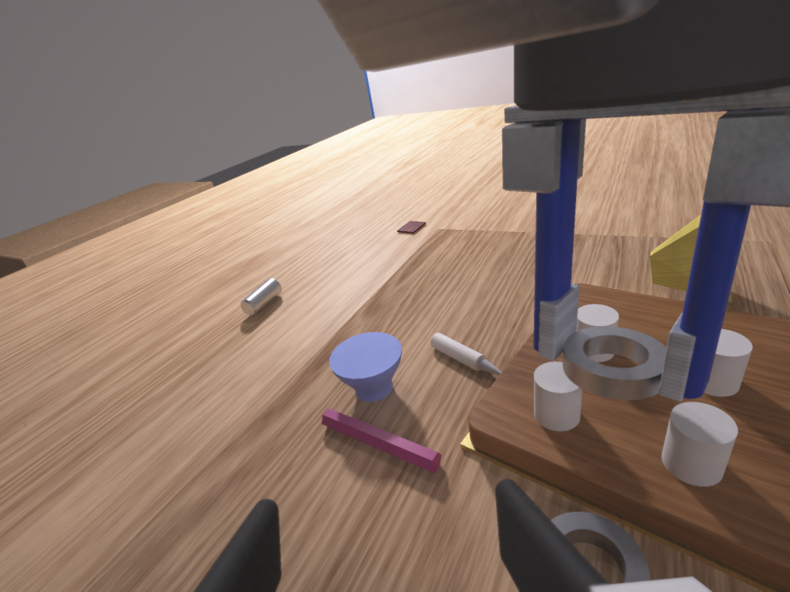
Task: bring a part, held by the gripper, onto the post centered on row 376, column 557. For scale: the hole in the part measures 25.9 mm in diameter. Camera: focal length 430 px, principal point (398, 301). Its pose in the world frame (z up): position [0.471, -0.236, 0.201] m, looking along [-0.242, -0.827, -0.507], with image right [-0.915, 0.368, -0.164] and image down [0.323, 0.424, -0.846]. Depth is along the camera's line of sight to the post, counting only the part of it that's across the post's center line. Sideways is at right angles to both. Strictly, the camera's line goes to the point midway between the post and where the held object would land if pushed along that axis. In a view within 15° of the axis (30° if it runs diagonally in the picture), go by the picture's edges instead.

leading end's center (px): (612, 370)
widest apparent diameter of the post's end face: 49 px
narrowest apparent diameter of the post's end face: 31 px
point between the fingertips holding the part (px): (612, 363)
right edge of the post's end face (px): (582, 379)
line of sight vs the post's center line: 48.5°
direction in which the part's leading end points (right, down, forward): [0.12, 0.89, 0.44]
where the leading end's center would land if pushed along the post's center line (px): (609, 397)

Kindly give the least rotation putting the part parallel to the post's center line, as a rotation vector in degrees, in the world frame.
[-4, 4, 0]

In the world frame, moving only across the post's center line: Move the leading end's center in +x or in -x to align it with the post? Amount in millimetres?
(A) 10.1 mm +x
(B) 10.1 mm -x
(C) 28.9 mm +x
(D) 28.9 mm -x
A

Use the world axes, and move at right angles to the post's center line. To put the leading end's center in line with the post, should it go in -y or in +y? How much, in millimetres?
-y, 23.3 mm

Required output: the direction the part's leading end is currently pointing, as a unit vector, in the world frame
[0.07, 0.06, -1.00]

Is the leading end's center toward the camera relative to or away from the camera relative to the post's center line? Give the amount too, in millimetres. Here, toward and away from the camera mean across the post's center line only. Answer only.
toward, 9.6 mm

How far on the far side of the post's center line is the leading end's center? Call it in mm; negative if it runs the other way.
-9.6

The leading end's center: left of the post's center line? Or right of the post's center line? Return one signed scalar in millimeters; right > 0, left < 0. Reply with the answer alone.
+23.5

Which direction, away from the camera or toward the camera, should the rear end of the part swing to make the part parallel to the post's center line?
toward

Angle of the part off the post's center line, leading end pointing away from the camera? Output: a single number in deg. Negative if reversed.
-5.5

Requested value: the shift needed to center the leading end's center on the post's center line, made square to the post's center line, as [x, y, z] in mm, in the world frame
[10.1, -23.3, 0.0]
